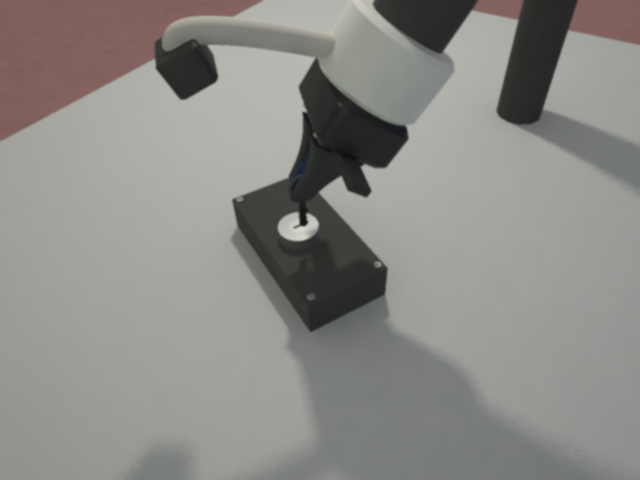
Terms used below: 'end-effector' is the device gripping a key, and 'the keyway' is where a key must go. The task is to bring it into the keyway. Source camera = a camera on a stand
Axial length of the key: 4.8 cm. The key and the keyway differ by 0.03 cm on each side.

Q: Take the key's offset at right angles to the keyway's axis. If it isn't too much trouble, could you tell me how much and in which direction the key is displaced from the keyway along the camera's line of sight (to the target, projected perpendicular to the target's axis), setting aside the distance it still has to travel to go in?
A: 11.8 mm toward the camera
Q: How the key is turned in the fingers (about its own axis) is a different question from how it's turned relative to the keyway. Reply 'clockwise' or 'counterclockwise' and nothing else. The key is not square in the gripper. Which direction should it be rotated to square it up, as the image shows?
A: clockwise
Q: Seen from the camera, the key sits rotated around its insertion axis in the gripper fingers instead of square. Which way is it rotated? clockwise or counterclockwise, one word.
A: counterclockwise
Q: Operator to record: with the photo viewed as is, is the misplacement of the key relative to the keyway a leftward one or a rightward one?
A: Rightward
